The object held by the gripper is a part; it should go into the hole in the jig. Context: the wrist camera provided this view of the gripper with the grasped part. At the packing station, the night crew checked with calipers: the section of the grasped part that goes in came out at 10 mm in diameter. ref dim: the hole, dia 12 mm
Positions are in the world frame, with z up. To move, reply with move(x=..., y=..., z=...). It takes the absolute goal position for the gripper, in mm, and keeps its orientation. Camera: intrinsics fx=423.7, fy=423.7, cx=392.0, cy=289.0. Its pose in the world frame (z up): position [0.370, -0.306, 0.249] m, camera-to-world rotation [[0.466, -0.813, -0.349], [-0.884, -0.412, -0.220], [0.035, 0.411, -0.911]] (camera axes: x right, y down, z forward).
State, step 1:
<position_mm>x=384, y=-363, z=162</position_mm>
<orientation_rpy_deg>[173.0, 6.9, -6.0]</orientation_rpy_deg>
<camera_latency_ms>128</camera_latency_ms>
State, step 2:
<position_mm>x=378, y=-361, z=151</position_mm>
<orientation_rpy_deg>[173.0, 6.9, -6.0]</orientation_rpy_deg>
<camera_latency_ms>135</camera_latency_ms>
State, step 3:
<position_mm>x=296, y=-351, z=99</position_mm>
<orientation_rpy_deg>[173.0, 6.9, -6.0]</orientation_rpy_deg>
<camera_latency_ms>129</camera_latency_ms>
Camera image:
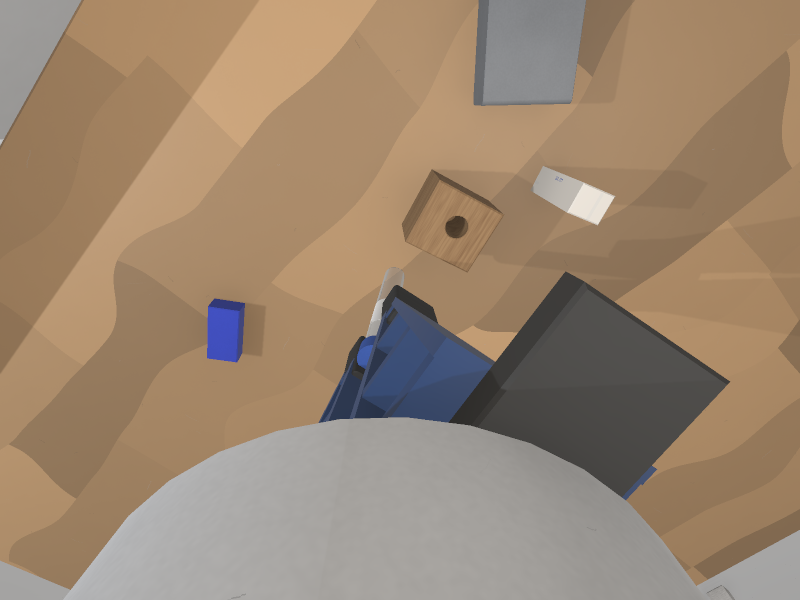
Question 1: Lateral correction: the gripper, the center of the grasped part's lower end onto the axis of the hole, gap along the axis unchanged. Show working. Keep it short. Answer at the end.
Now at x=296, y=-351, z=99
Move by x=33, y=-20, z=0
x: 296 + 33 = 329
y: -351 - 20 = -371
z: 99 + 0 = 99
Answer: move(x=329, y=-371, z=99)

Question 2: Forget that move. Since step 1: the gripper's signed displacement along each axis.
x=-88, y=12, z=-63

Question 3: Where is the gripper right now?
x=296, y=-351, z=99
